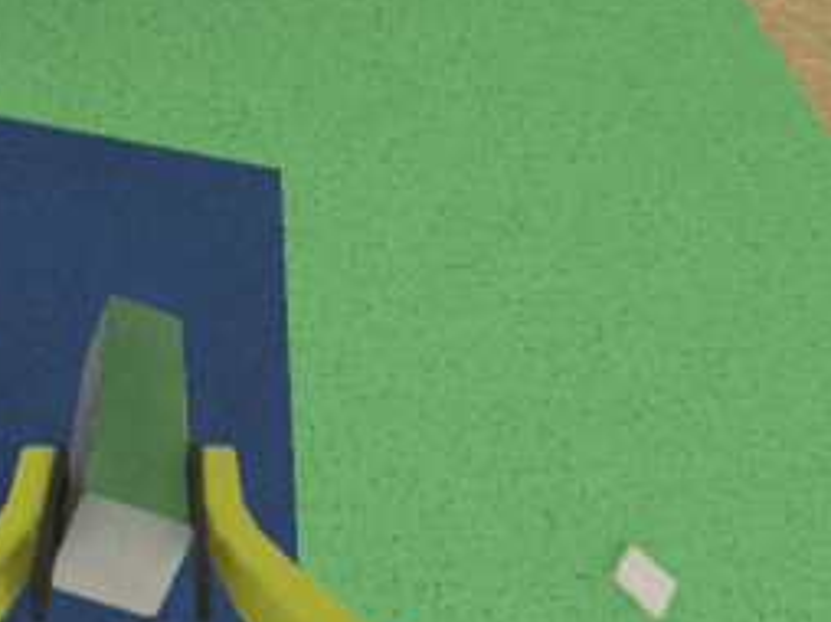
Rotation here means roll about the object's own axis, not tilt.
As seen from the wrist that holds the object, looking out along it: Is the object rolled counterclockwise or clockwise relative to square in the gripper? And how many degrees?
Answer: 21 degrees clockwise

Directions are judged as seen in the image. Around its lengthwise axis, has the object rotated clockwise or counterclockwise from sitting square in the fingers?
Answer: clockwise

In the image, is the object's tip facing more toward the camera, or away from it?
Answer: away

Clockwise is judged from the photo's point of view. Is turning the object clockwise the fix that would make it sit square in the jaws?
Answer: no

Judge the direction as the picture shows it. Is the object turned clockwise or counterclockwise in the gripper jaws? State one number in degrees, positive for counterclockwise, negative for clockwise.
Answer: -21
